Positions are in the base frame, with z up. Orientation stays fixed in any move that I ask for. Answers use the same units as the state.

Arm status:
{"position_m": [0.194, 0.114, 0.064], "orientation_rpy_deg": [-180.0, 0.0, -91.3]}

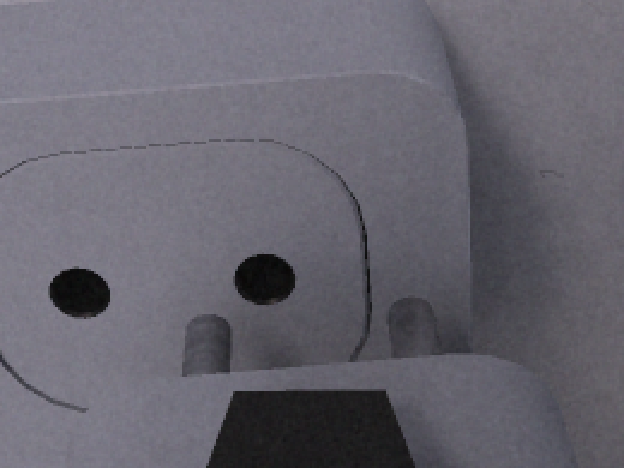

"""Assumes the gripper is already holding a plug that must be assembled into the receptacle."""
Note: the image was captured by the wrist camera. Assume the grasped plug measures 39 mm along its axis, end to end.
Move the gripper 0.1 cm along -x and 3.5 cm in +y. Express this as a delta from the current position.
[-0.001, 0.035, 0.000]
